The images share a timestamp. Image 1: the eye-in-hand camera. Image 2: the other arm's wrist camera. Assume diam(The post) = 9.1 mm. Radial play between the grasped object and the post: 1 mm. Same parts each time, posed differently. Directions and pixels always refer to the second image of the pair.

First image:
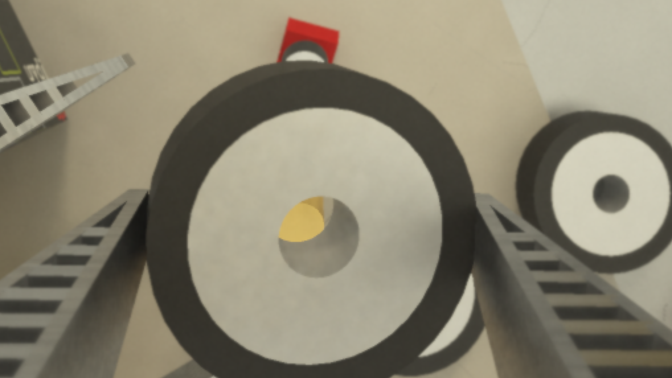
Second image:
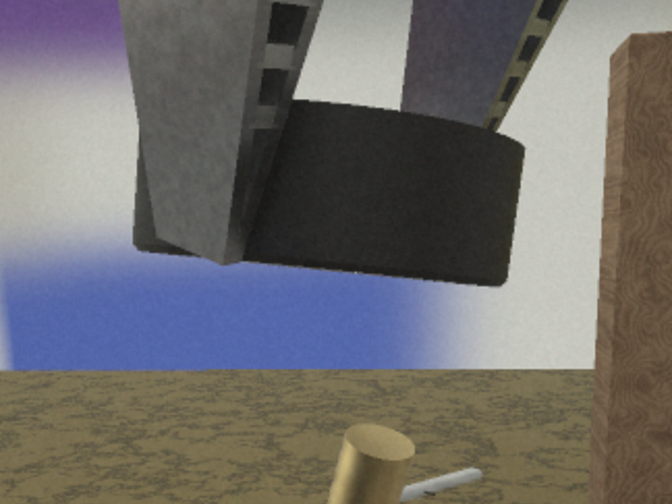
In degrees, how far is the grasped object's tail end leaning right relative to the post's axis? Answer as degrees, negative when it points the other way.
-8
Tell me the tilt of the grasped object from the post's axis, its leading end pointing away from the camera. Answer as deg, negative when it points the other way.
-17
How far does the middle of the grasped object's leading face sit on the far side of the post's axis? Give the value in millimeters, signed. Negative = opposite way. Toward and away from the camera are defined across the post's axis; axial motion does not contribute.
+6

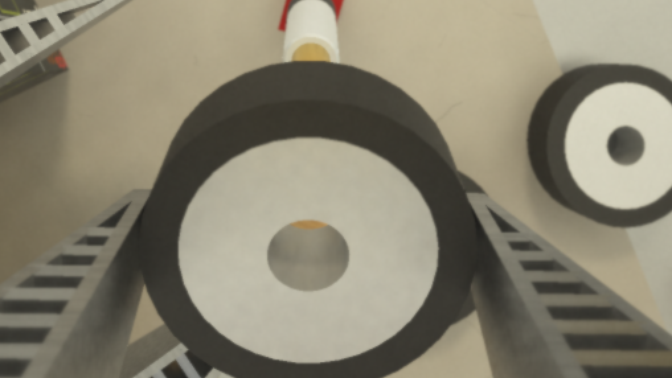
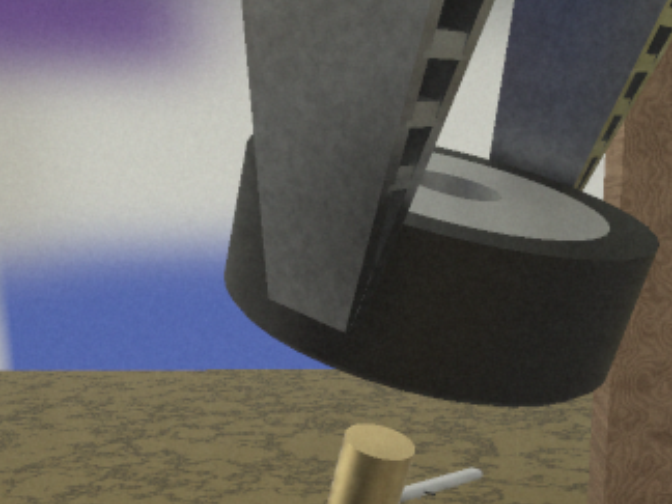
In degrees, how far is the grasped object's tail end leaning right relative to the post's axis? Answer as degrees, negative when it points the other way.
0
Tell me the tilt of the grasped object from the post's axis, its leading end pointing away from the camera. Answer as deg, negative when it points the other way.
0
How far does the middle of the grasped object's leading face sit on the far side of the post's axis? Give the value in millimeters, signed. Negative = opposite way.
0
